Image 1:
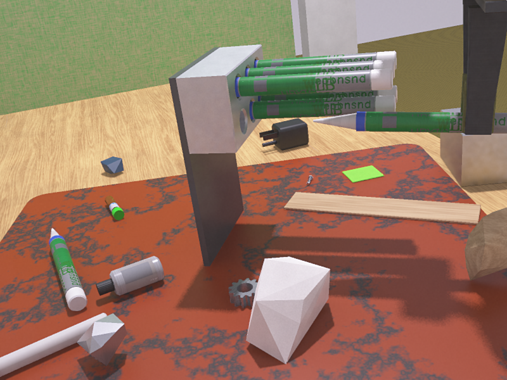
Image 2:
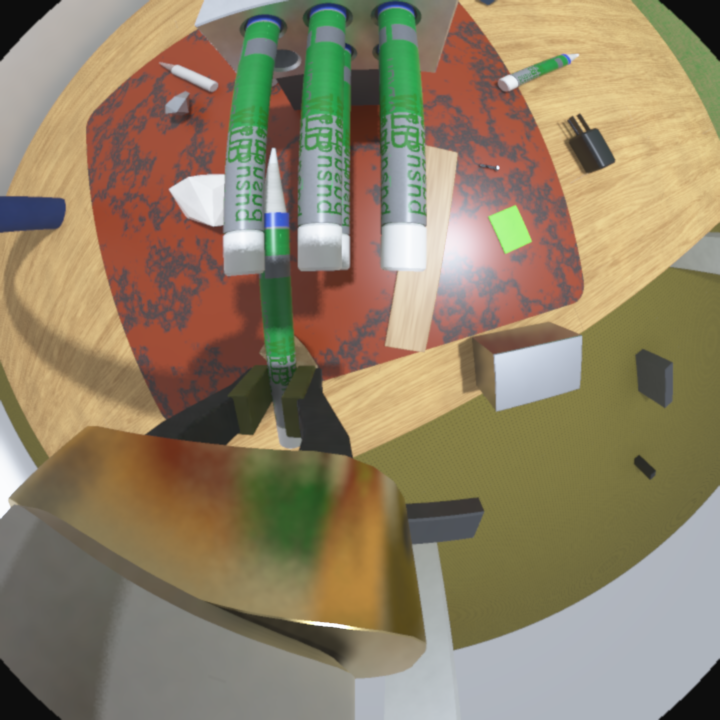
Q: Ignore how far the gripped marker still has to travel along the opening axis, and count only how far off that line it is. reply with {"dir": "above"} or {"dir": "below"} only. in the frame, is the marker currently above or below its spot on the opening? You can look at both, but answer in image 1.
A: {"dir": "below"}

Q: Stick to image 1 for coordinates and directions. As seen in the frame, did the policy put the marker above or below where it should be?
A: Below

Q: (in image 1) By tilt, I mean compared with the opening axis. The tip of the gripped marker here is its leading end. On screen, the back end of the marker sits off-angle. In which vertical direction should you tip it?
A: Up
